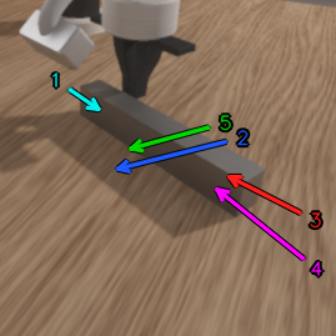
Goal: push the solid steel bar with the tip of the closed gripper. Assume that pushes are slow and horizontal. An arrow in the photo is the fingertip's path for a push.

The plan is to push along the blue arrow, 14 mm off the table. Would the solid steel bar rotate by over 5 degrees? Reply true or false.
true
